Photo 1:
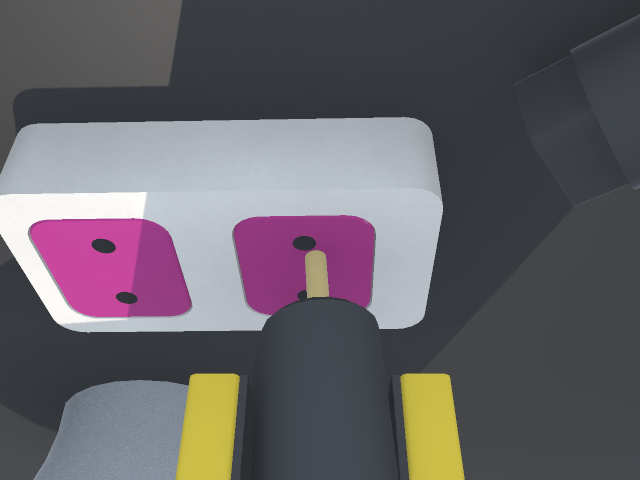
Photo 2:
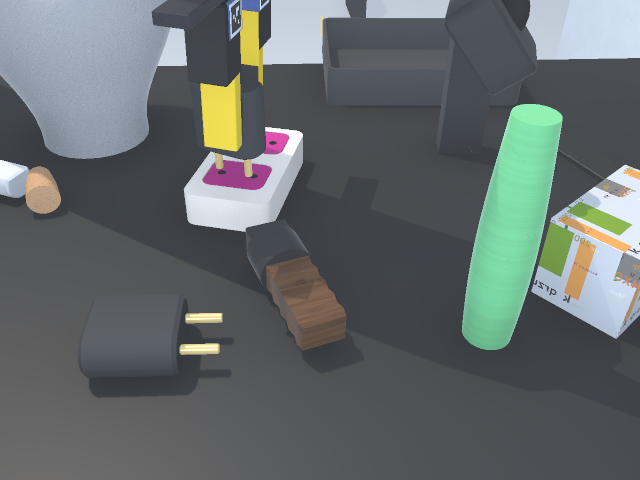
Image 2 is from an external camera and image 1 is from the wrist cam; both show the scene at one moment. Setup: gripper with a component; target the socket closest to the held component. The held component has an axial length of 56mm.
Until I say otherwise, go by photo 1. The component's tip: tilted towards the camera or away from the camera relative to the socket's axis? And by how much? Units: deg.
Away, 1 deg

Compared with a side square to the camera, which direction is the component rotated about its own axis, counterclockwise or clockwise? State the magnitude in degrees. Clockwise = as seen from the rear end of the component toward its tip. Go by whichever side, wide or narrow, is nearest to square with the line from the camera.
Clockwise, 12 deg

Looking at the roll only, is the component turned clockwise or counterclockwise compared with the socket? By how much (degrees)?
Clockwise, 12 deg

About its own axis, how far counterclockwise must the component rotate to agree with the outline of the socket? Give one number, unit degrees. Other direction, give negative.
12

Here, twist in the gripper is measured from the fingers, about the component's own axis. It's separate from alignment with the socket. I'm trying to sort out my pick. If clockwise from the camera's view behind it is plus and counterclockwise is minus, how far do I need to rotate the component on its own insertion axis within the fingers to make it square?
-11°

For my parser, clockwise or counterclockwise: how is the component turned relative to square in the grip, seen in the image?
clockwise

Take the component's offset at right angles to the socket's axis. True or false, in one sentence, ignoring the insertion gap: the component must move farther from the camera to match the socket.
False, it must not move farther from the camera.

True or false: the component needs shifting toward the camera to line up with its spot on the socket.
True
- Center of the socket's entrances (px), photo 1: [306, 270]
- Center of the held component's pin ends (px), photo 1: [307, 282]
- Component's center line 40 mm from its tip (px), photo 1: [317, 464]
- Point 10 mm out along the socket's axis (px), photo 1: [305, 310]
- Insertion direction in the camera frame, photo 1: [0.00, -0.78, 0.63]
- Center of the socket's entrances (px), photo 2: [237, 174]
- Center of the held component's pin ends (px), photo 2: [234, 171]
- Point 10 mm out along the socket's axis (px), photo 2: [236, 158]
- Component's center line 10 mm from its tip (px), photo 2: [232, 156]
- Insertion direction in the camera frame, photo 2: [-0.01, 0.80, 0.60]
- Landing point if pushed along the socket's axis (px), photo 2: [234, 174]
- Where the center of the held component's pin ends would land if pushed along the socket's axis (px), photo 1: [307, 276]

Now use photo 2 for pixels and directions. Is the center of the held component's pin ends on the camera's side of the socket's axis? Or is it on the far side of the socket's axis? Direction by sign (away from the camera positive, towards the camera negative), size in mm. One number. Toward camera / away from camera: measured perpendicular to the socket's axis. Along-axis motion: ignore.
0
